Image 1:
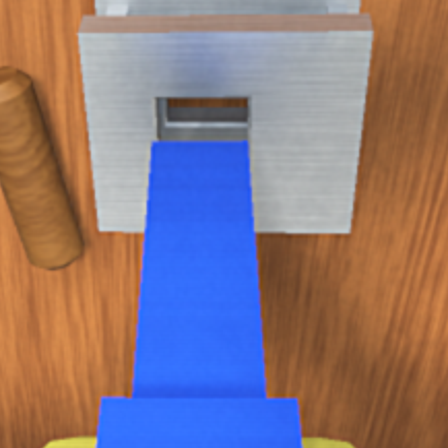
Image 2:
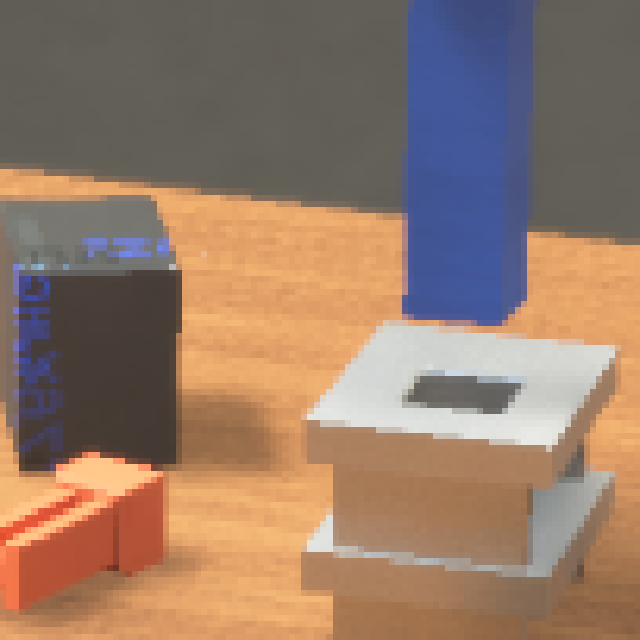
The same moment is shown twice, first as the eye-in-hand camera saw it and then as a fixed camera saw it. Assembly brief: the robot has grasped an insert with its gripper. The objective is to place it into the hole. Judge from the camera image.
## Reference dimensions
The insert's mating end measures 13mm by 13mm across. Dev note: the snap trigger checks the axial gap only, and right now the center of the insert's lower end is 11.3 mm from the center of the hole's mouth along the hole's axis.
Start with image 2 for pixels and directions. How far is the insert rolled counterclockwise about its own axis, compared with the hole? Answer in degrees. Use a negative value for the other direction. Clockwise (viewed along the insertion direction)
-1

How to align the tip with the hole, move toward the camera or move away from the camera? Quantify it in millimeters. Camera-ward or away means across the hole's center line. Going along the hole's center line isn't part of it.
0.0 mm

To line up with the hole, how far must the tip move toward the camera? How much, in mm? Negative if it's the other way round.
0.0

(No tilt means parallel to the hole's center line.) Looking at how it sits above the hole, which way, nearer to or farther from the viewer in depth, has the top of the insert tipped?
Away from the viewer

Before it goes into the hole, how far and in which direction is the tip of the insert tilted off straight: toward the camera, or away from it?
2° toward the camera

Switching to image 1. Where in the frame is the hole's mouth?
(202, 142)

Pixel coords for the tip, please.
(199, 183)

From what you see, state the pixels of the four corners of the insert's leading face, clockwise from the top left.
(151, 141), (248, 140), (244, 223), (154, 223)

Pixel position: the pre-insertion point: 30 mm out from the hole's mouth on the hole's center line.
(193, 263)

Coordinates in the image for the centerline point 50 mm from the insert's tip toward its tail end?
(198, 442)

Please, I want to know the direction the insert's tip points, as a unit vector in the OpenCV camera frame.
[0.02, -0.70, 0.71]

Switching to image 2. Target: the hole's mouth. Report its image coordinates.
(462, 390)

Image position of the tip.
(464, 308)

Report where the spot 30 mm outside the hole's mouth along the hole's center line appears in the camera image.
(468, 169)

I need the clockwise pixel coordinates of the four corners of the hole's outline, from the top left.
(424, 368), (524, 379), (500, 413), (398, 402)

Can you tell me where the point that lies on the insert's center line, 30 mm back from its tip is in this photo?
(470, 82)

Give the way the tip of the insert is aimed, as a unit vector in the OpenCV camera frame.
[-0.04, 0.95, 0.31]

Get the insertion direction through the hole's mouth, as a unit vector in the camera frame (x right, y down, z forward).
[-0.05, 0.94, 0.34]

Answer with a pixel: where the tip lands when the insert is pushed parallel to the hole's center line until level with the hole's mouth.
(462, 390)

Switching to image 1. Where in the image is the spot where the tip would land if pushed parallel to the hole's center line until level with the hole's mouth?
(202, 142)
